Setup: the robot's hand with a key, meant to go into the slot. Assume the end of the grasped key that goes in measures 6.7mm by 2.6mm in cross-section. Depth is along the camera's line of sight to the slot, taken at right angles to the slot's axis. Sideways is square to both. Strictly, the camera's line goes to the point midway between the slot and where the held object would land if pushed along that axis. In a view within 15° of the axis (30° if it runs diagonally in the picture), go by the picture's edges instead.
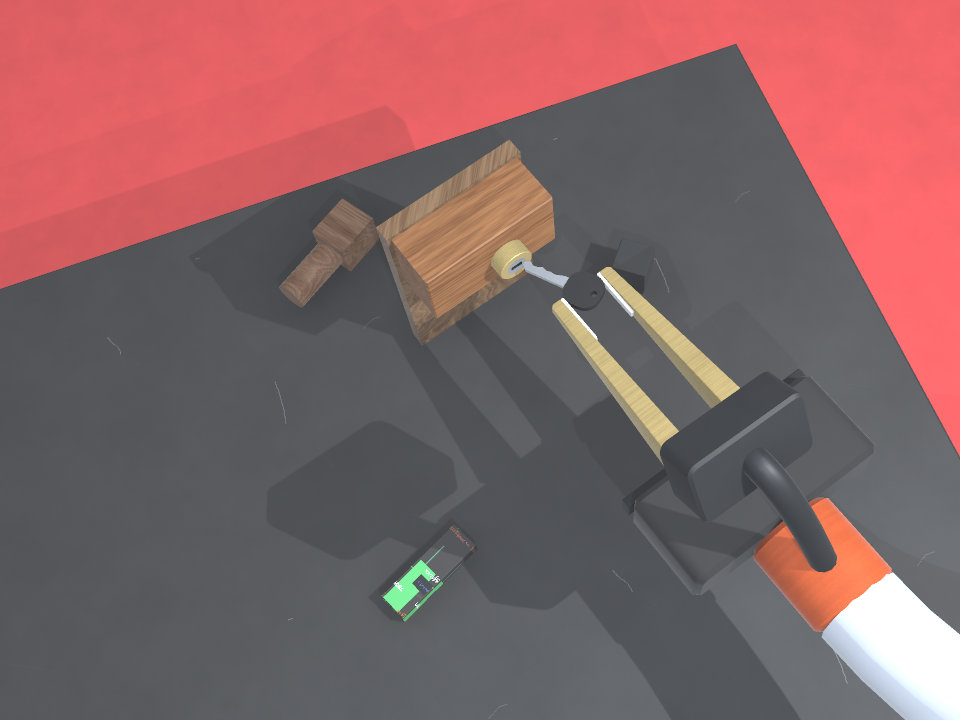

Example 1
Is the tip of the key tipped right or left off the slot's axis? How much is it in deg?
Left, 23.3 deg

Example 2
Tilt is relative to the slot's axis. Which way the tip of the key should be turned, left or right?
It should be turned to the right.

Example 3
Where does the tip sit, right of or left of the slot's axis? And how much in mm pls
Right, 3.9 mm

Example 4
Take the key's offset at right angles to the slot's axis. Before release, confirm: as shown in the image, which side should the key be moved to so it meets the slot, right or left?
Left

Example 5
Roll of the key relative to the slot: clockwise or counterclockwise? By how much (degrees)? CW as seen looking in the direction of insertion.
Can't tell exactly from this view: probably between 35.0 deg clockwise and 6.0 deg counterclockwise. A closer look or another angle would help.
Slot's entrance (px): (516, 265)
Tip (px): (523, 264)
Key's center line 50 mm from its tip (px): (599, 297)
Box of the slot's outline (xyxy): [511, 260, 522, 270]
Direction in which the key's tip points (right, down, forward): [-0.83, -0.41, 0.37]
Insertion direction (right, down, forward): [-0.58, -0.72, 0.38]
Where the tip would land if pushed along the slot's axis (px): (522, 262)
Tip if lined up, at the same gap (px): (518, 267)
